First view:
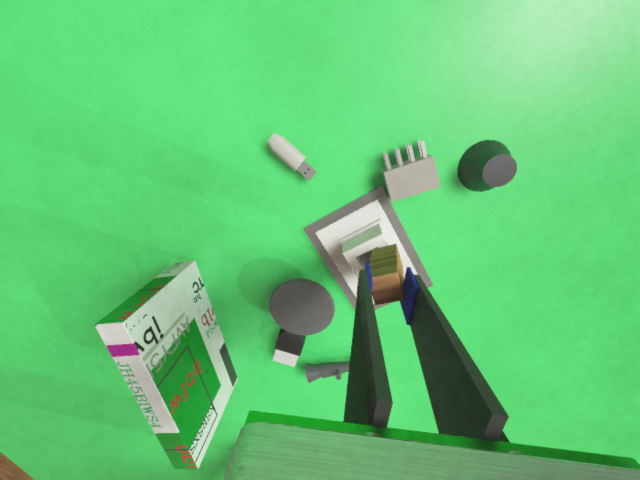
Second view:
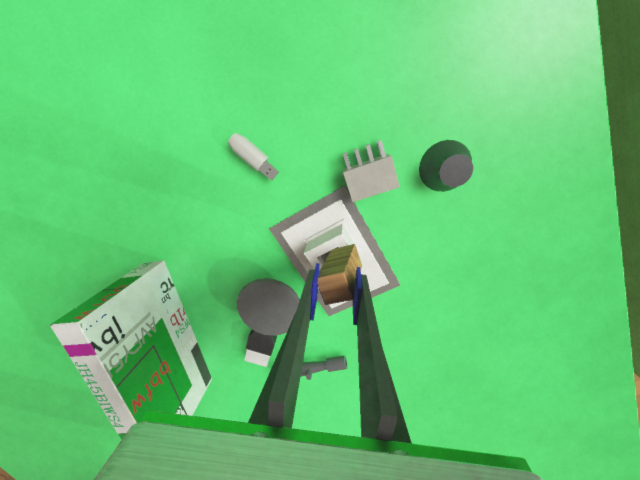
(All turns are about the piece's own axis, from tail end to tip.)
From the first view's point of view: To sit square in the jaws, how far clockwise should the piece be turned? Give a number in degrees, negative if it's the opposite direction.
24

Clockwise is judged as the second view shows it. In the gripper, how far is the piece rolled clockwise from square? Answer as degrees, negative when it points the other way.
-24
